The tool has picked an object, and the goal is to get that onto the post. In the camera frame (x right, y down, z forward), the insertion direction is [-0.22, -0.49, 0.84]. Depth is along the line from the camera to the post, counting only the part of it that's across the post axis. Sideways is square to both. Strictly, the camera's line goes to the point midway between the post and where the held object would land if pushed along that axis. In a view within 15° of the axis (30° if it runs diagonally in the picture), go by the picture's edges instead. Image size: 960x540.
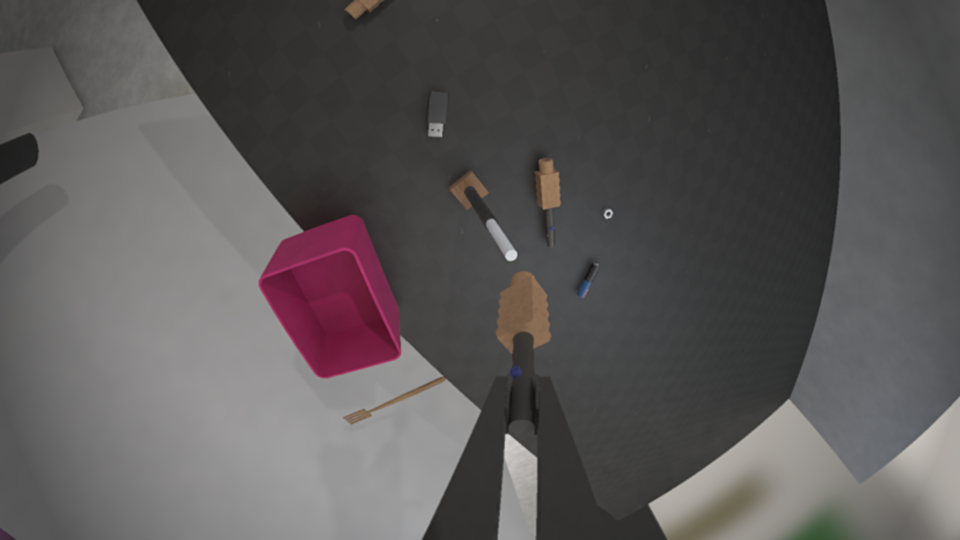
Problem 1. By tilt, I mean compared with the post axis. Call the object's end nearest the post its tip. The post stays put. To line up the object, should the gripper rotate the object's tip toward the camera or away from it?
Rotate the tip 10° toward the camera.
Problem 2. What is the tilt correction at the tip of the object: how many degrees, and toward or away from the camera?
10° toward the camera
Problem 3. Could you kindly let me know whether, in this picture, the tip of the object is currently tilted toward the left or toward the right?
The tip is tilted toward the right.
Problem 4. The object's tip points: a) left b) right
b
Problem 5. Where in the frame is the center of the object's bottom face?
(523, 281)
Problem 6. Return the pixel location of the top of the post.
(511, 255)
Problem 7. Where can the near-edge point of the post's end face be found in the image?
(508, 251)
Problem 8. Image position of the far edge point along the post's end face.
(514, 259)
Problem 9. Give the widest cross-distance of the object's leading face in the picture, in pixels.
25
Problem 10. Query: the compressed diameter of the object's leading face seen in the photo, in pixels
21
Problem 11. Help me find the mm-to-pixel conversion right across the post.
1.6
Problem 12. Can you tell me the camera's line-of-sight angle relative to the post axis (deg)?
33
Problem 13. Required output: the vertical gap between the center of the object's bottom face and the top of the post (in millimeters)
29
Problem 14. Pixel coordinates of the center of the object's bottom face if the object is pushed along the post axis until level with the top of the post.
(508, 256)
